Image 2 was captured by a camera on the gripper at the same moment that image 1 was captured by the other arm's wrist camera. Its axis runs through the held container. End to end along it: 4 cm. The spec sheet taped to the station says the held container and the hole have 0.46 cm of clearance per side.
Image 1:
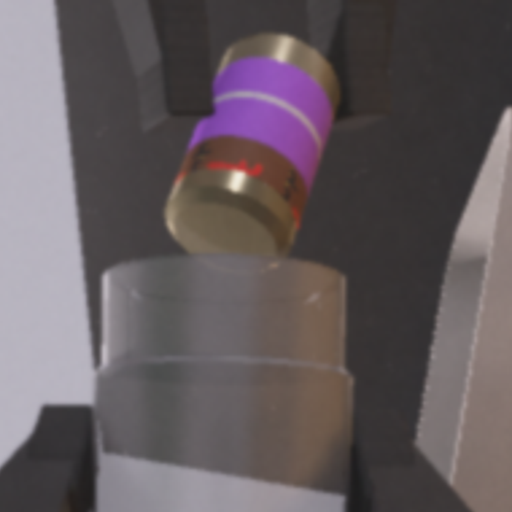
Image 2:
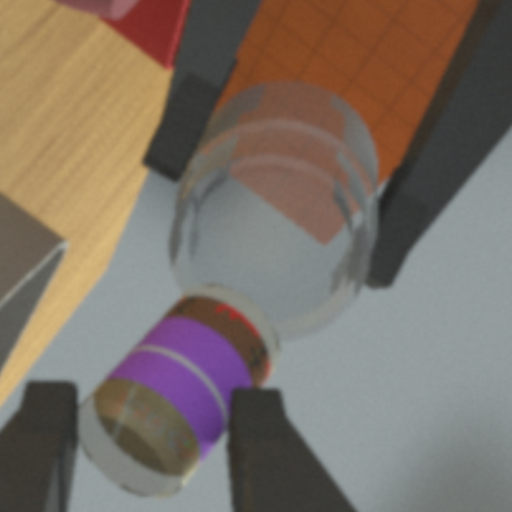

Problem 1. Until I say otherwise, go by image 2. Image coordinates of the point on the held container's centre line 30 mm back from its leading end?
[151, 423]
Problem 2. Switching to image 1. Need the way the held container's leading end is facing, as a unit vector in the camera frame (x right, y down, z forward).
[-0.29, 0.89, -0.34]
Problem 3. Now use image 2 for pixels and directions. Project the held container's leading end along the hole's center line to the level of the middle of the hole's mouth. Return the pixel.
[238, 304]
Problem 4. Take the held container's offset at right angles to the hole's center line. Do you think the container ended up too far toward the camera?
No
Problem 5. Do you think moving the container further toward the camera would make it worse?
No
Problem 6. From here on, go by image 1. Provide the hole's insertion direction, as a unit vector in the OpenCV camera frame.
[-0.02, 1.00, 0.02]
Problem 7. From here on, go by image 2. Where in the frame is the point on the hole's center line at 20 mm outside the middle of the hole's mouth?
[258, 300]
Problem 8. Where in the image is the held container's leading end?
[233, 328]
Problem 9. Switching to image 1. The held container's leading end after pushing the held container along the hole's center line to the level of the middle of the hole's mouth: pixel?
[223, 295]
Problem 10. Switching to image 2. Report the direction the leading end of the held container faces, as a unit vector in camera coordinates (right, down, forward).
[0.53, -0.67, 0.52]
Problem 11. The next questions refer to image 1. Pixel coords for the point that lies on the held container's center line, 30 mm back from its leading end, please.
[269, 113]
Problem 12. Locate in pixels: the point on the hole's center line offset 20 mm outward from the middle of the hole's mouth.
[227, 162]
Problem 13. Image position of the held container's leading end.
[224, 239]
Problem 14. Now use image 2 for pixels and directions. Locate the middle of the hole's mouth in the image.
[267, 254]
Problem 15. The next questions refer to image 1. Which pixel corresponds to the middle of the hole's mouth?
[224, 281]
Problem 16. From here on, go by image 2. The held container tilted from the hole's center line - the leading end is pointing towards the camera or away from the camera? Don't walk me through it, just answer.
Towards
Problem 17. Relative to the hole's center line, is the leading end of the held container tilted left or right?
Right
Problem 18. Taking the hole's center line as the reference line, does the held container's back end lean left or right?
Left
